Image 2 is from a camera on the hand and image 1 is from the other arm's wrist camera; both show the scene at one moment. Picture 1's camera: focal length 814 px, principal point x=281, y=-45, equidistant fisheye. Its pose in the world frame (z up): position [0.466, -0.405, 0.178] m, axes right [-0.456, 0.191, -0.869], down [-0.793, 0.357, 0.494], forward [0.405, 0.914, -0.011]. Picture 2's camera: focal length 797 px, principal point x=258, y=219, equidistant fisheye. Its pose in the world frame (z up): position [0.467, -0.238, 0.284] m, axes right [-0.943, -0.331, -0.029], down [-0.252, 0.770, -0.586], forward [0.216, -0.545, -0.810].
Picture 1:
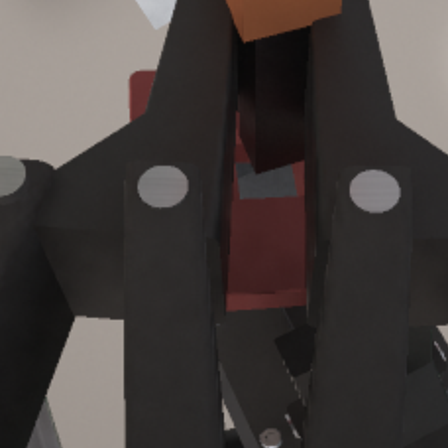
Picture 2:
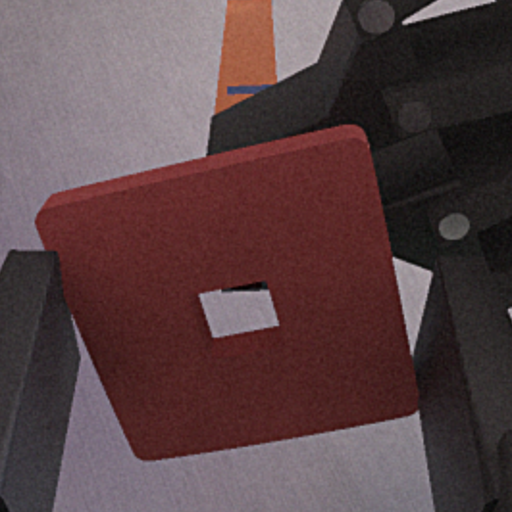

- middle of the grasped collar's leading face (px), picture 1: x=268, y=169
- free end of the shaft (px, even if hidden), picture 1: x=271, y=153
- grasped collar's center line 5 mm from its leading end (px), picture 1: x=264, y=187
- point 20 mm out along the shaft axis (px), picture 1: x=269, y=223
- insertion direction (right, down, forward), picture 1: [0.02, -0.75, -0.66]
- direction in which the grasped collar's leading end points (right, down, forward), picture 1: [0.14, -0.75, -0.64]
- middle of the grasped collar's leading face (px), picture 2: x=239, y=300
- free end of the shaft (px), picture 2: x=246, y=276
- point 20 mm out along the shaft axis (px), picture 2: x=244, y=377
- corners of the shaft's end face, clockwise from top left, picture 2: x=229, y=264, x=261, y=263, x=262, y=288, x=231, y=289
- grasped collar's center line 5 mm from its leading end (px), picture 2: x=237, y=321
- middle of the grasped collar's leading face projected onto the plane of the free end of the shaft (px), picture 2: x=240, y=276
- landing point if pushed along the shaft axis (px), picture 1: x=269, y=149

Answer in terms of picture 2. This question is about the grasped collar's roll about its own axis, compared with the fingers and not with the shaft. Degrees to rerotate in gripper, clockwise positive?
+15°

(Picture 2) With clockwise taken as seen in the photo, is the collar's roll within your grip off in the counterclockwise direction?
Yes

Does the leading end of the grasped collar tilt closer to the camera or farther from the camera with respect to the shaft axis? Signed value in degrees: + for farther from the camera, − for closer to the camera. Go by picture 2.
6

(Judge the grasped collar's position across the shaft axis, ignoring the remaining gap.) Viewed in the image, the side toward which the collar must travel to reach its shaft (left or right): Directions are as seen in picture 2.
Right

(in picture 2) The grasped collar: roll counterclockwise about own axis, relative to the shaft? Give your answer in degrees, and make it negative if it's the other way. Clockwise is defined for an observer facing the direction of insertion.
12

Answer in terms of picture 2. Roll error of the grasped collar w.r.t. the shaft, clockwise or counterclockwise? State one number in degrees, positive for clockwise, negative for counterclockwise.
-12

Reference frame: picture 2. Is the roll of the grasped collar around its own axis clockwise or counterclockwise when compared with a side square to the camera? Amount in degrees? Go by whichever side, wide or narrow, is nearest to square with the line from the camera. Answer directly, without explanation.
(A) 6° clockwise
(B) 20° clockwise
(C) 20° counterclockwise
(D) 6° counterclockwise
C

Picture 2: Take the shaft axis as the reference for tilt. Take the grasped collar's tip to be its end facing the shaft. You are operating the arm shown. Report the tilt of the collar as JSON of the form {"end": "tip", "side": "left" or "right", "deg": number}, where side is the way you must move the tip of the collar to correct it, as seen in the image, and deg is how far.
{"end": "tip", "side": "left", "deg": 2}

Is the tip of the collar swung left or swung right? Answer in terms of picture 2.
It's swung right.

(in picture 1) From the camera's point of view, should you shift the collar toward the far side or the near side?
The near side

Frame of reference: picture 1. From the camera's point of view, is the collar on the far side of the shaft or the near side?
The far side
